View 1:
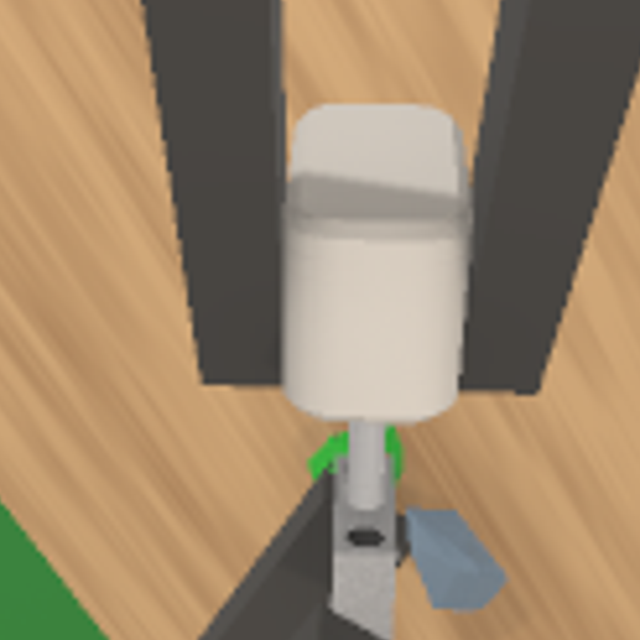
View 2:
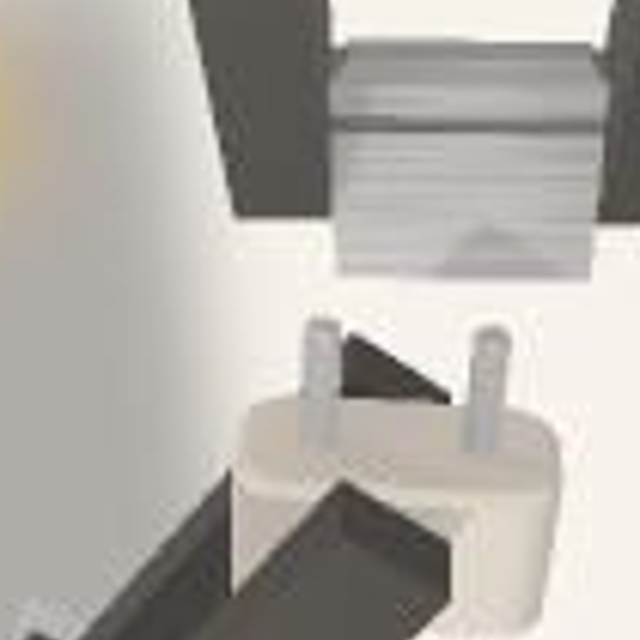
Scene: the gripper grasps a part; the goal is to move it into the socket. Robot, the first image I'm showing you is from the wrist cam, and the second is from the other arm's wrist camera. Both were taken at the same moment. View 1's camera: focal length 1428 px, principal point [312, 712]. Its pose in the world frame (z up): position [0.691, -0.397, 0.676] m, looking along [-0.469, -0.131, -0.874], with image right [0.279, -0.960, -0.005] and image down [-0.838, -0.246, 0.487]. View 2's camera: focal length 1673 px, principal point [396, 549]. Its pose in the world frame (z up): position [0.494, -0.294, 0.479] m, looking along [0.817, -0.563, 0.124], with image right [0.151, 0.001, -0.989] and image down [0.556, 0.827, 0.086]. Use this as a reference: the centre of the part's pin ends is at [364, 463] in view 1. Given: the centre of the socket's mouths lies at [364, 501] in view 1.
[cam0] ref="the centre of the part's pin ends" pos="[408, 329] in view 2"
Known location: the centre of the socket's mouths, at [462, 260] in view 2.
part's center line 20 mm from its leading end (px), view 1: [371, 318]
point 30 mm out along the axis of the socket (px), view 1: [373, 286]
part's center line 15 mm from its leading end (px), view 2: [399, 436]
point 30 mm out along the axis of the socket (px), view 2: [455, 476]
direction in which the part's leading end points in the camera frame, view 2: [0.06, -0.76, -0.65]
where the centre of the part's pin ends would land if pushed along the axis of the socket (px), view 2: [409, 261]
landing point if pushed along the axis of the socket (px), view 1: [362, 522]

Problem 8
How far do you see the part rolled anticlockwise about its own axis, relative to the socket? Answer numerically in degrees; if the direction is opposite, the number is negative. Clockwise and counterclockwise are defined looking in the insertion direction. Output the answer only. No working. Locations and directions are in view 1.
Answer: -1

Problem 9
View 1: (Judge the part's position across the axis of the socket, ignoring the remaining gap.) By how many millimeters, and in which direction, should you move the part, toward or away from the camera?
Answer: 5.8 mm away from the camera

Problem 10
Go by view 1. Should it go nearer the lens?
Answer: No

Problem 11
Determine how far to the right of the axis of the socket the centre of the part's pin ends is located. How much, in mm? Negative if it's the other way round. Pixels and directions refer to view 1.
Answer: -0.2

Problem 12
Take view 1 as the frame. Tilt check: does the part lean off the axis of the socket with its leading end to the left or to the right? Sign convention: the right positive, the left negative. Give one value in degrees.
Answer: 0

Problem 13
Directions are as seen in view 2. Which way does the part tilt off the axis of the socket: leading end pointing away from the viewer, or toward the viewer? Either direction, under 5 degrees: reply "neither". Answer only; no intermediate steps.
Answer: neither
